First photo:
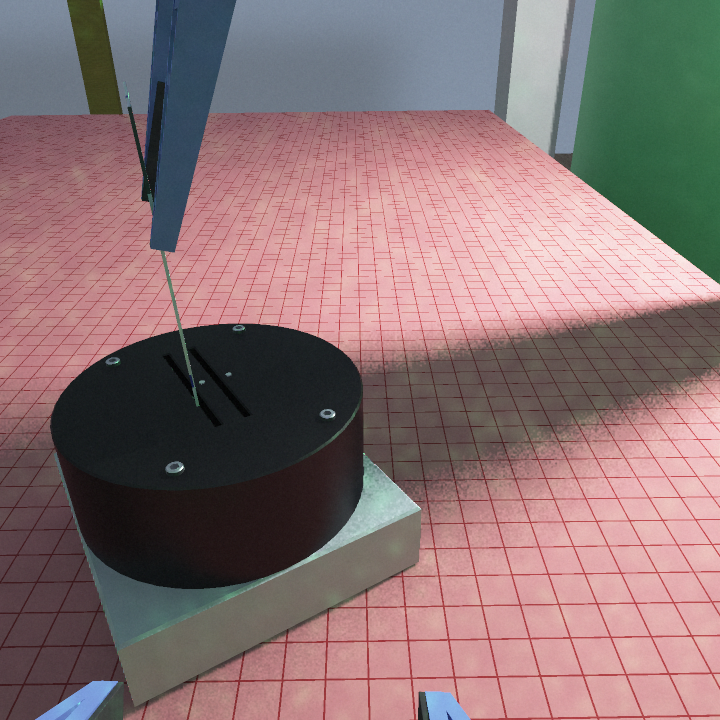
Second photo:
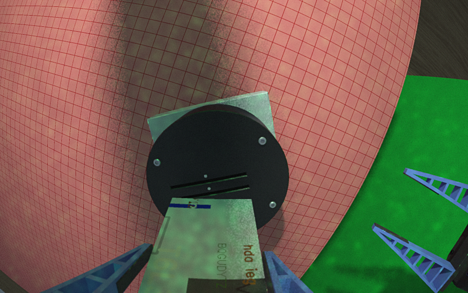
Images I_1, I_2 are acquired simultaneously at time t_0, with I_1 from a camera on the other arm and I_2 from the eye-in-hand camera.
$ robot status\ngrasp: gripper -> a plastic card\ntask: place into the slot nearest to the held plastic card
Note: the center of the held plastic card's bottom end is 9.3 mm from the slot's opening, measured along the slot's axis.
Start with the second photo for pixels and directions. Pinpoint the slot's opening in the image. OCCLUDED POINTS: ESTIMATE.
[210, 193]

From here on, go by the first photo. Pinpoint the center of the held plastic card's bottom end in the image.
[188, 364]

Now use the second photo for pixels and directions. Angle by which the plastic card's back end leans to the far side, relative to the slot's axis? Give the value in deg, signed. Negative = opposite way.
+3

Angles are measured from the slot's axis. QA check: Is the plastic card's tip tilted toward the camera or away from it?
The tip is tilted 3° toward the camera.

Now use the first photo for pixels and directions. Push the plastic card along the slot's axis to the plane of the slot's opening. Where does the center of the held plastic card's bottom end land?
[192, 387]

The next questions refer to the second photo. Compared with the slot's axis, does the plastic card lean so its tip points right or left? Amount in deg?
1° left

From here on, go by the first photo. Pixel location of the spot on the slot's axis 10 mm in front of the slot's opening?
[185, 361]

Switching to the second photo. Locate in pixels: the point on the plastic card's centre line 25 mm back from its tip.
[208, 223]

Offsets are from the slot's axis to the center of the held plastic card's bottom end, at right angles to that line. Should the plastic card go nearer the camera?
No

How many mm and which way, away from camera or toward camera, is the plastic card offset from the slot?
1.0 mm toward the camera.

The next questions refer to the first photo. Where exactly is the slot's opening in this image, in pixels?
[189, 386]

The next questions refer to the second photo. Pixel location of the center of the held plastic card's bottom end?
[211, 199]

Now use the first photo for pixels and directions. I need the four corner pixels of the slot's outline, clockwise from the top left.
[163, 355], [168, 353], [221, 423], [215, 425]

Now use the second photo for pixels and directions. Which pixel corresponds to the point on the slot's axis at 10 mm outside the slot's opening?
[209, 200]

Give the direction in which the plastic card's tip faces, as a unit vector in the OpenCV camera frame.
[-0.03, -0.34, 0.94]

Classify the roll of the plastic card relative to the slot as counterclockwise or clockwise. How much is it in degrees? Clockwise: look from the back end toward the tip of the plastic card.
13° clockwise

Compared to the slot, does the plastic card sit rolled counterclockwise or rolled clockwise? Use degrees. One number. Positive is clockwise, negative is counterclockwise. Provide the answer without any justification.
+13

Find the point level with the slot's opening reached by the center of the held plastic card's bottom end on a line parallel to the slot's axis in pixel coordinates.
[212, 192]

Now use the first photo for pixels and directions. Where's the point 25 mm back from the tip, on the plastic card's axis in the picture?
[173, 297]

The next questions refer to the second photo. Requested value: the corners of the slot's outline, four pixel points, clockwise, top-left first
[174, 198], [248, 185], [248, 187], [175, 200]

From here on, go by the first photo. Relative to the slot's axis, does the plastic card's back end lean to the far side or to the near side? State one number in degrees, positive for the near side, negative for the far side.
+1
